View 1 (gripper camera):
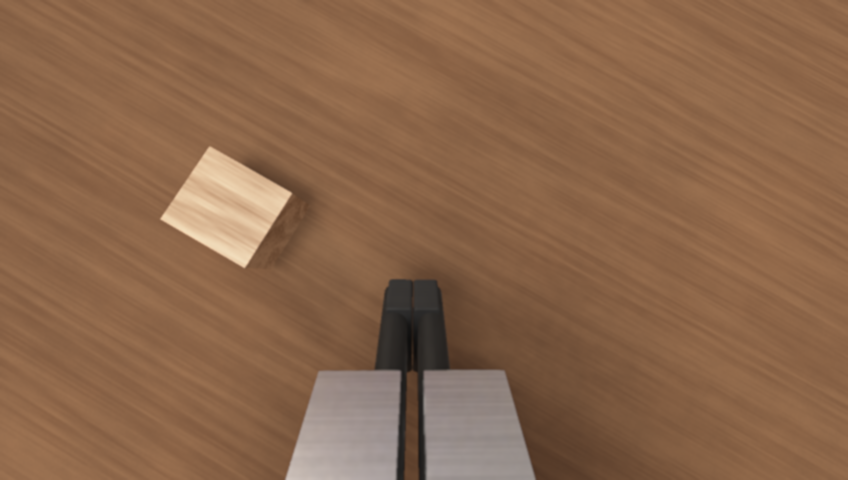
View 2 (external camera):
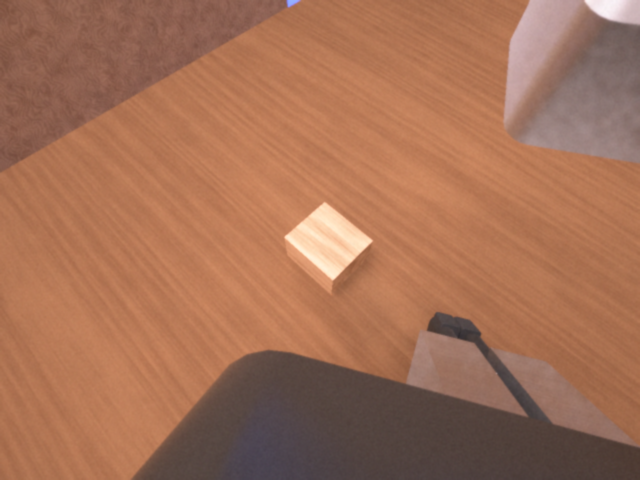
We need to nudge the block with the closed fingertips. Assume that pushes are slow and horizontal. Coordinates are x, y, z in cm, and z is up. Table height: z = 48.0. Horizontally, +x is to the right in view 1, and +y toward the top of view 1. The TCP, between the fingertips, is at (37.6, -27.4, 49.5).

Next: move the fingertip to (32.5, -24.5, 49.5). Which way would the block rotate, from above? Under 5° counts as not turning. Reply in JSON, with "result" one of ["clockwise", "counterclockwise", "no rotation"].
{"result": "no rotation"}

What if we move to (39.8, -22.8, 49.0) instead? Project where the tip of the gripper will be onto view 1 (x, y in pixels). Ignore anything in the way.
(472, 186)

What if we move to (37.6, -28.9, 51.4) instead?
(412, 374)
